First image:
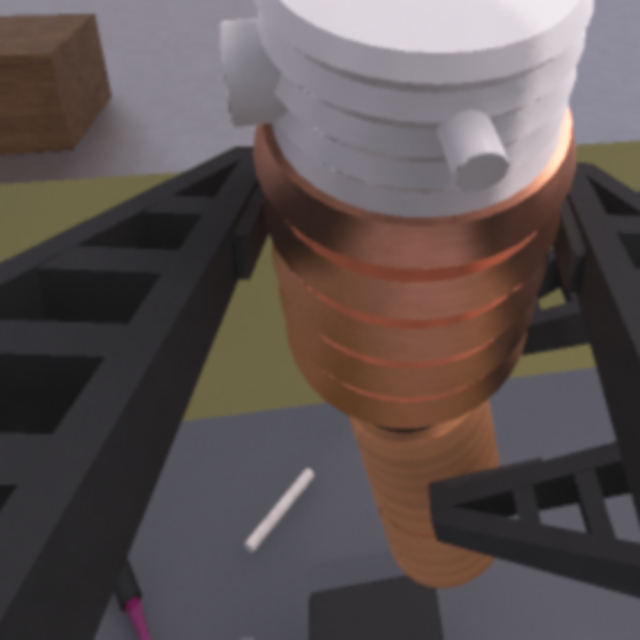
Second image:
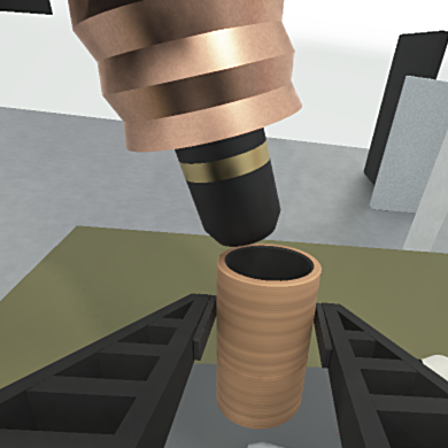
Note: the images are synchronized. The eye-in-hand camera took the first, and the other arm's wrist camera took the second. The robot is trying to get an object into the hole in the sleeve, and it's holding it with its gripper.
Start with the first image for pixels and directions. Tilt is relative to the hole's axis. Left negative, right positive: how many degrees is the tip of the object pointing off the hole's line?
-8°
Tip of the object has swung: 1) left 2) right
1
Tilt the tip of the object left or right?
Right
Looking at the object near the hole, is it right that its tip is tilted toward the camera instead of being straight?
No
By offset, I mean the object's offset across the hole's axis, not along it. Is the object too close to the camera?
Yes.
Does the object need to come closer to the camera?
No.
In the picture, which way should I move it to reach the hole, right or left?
right
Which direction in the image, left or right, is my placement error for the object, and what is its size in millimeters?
Left, 1.4 mm
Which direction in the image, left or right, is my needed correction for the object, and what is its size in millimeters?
Right, 1.4 mm
